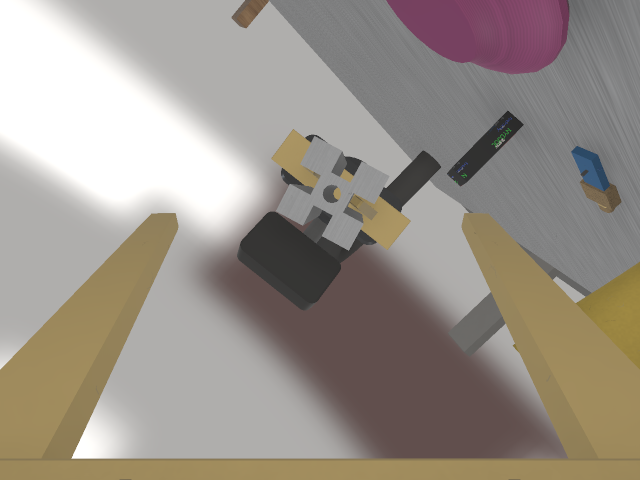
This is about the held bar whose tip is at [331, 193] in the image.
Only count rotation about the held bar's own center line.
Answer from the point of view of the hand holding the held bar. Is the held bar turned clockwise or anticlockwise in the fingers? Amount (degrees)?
10° clockwise
